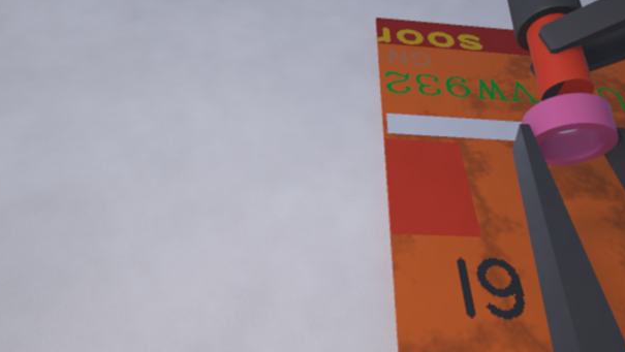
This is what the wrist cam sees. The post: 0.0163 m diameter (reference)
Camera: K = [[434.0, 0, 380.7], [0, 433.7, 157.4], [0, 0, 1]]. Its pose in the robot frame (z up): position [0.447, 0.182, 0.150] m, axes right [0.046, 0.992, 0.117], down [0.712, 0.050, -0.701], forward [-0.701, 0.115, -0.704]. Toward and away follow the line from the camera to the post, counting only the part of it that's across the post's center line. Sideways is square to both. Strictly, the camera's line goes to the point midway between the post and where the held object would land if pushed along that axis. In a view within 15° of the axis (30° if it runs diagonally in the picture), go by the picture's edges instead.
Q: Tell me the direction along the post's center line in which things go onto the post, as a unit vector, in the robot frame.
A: [-0.96, 0.00, 0.28]
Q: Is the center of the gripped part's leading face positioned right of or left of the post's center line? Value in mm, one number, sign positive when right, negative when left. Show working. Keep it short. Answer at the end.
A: Leading end at (564, 117), post at (567, 94)
Gap along the axis ≈ 10.2 mm
Pushed straight on, it lands at (558, 91)
Its miss has a component of 8.2 px left
Scale that way ≈ 3.35 px/mm
Offset = 8.2 / 3.35 = 2.4 mm
Answer: -2.4
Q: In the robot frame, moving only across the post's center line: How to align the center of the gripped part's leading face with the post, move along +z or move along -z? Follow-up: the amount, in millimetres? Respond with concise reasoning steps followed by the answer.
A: Move right ≈ 2.4 mm, along [0.16, 0.82, 0.55]
Move farther from the camera ≈ 3.4 mm, along [-0.23, 0.57, -0.79]
z: 2.4 × 0.55 + 3.4 × -0.79 = -1.4 mm
Answer: -z, 1.4 mm
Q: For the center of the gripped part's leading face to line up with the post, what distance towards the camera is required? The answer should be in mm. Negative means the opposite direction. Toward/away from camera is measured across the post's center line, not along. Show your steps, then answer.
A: Leading end at (564, 117), post at (567, 94)
Gap along the axis ≈ 10.2 mm
Pushed straight on, it lands at (558, 91)
Its miss has a component of 5.8 px closer to the camera
Scale that way ≈ 1.7 px/mm
Offset = 5.8 / 1.7 = 3.4 mm
Answer: -3.4
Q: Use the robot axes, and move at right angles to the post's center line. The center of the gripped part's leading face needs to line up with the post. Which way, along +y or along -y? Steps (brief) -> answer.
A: Move right ≈ 2.4 mm, along [0.16, 0.82, 0.55]
Move farther from the camera ≈ 3.4 mm, along [-0.23, 0.57, -0.79]
y: 2.4 × 0.82 + 3.4 × 0.57 = 3.9 mm
Answer: +y
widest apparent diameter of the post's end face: 54 px
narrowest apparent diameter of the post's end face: 27 px
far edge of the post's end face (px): (570, 107)
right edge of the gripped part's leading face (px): (610, 107)
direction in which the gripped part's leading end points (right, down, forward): [0.04, -0.88, 0.47]
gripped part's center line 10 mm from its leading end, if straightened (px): (571, 145)
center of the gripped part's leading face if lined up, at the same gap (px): (574, 120)
